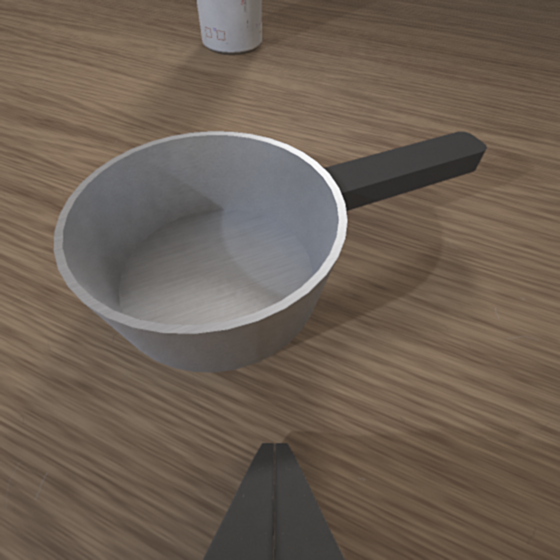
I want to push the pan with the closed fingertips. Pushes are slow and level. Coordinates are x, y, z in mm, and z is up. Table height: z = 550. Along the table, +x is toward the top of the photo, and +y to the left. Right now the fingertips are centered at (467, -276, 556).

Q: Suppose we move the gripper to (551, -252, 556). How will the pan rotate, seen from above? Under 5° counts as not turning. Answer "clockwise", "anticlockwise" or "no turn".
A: no turn

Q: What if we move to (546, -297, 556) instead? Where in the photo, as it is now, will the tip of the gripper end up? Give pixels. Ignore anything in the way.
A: (314, 293)
